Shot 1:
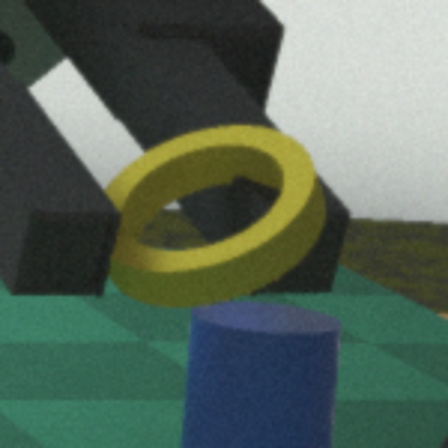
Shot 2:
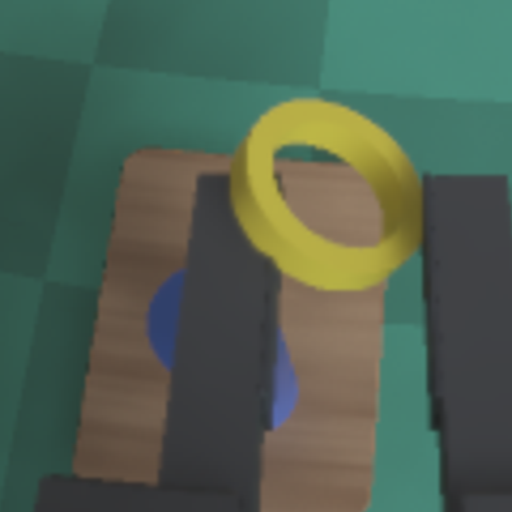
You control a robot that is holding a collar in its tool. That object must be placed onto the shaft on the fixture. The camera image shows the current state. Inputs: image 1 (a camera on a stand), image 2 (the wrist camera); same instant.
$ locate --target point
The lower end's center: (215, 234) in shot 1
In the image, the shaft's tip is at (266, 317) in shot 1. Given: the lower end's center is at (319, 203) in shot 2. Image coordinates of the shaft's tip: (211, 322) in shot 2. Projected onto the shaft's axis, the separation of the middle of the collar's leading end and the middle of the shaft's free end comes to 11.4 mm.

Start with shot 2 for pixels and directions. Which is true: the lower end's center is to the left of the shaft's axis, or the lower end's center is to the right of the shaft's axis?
right

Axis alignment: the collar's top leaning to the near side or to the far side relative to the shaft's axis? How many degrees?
far side, 6.0°

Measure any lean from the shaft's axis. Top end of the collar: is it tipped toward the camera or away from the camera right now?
away

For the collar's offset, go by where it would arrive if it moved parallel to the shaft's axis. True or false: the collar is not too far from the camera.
False

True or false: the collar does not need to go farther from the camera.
True
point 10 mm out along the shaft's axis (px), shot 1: (273, 225)
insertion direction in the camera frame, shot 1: [-0.08, 1.00, 0.00]
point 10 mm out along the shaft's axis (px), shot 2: (201, 305)
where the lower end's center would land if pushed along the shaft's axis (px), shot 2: (321, 231)
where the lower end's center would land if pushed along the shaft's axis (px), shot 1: (206, 344)

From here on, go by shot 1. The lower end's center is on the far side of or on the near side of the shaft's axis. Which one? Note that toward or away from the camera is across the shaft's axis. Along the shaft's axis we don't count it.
near side
